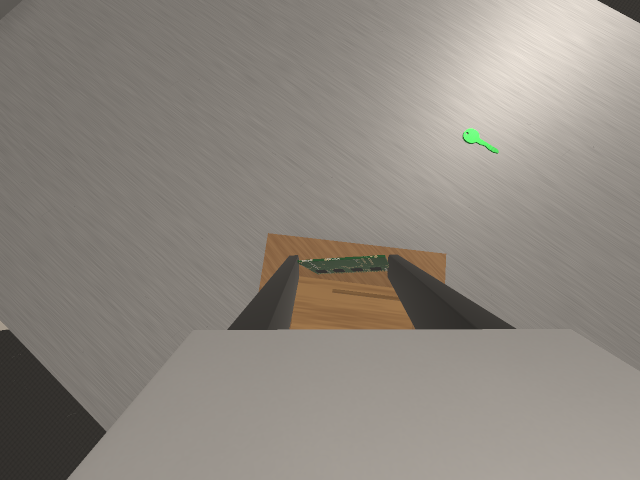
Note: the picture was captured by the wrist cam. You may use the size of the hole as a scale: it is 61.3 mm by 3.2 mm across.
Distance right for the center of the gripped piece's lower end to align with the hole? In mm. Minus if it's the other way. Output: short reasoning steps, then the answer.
Leading end at (352, 271), hole at (368, 295)
Gap along the axis ≈ 11.7 mm
Pushed straight in, it lands at (351, 272)
Its miss has a component of 16.7 px left
Scale that way ≈ 1.19 px/mm
Offset = 16.7 / 1.19 = 14.0 mm
Final answer: 14.0
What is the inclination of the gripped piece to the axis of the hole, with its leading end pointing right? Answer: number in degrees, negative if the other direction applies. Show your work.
Leading end at (352, 271)
30 mm back along its center line: (343, 263)
If it were straight, that would be at (357, 269)
The difference has a component of 13.0 px left
At about 1.44 px/mm, that's 13.0 / 1.44 = 9.0 mm
Its tail end leans asin(9.0 / 30) = 17° that way, so its leading end points right
Final answer: 17
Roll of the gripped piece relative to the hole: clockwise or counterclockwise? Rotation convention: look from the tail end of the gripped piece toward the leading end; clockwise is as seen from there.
counterclockwise
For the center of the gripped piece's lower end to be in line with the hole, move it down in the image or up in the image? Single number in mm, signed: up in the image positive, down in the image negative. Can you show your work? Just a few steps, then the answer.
Leading end at (352, 271), hole at (368, 295)
Gap along the axis ≈ 11.7 mm
Pushed straight in, it lands at (351, 272)
Its miss has a component of 22.6 px up in the image
Scale that way ≈ 1.2 px/mm
Offset = 22.6 / 1.2 = 18.8 mm
Final answer: -18.8
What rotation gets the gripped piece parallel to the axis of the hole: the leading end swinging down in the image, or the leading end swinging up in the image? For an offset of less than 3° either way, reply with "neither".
up
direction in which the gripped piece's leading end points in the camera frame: [0.33, 0.30, 0.90]
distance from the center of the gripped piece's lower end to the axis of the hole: 23.5 mm
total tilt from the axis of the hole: 19°
